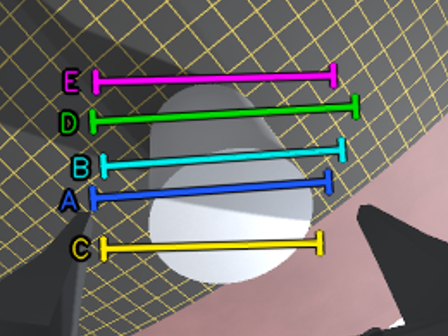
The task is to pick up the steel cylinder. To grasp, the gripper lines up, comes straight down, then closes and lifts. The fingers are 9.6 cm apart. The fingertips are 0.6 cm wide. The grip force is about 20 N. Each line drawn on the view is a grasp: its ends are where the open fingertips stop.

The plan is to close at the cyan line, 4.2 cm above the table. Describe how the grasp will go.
It's held firmly, and lifts cleanly.
